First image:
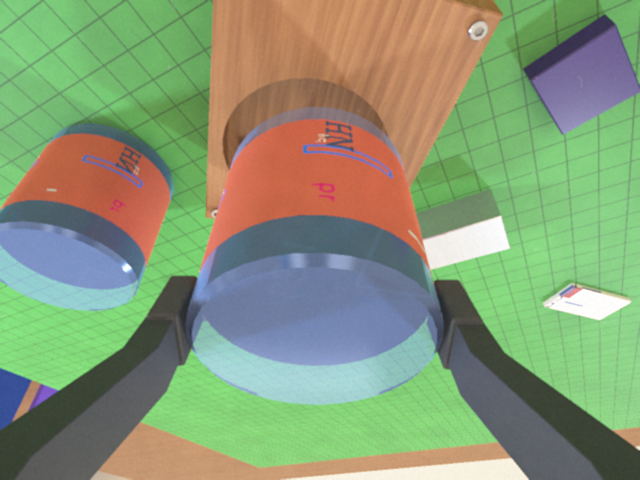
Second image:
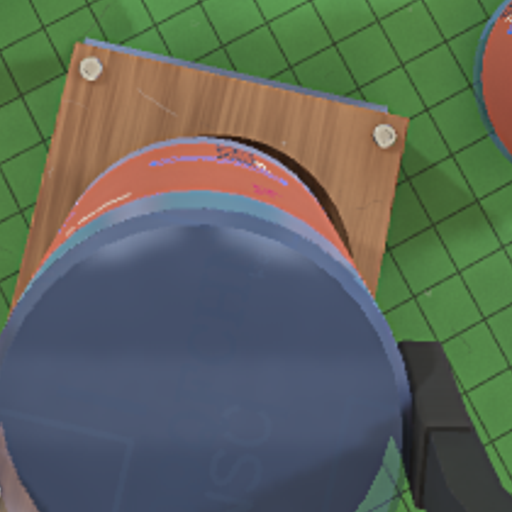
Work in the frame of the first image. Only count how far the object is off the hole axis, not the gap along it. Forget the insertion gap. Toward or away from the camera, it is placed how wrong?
Too far away from the camera
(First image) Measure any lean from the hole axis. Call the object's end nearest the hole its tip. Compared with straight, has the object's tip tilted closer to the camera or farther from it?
Farther from the camera.
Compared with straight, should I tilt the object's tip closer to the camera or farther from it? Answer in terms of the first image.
Closer to the camera.
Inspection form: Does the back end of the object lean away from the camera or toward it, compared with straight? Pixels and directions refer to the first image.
The back end leans 6° toward the camera.
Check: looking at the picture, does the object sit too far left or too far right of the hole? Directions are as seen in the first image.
Too far right
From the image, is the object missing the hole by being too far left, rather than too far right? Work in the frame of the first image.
No
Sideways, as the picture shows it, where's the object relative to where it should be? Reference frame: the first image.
Too far right
